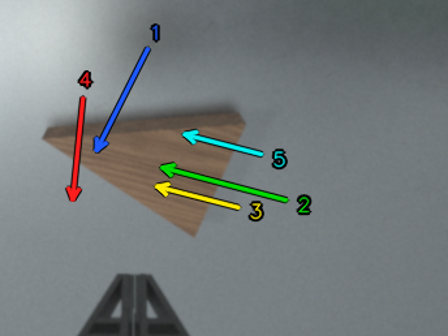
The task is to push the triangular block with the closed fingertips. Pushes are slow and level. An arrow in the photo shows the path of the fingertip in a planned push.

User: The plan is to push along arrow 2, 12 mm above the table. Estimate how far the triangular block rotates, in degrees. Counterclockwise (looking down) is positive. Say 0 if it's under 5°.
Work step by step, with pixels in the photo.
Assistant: The push goes from [286, 200] to [162, 167].
In the photo, it goes mostly left.
The center of mass is at [160, 163].
The push's line passes through the center of mass.
Pushing left, through the center of mass, slides it with almost no turn.
Answer: 0
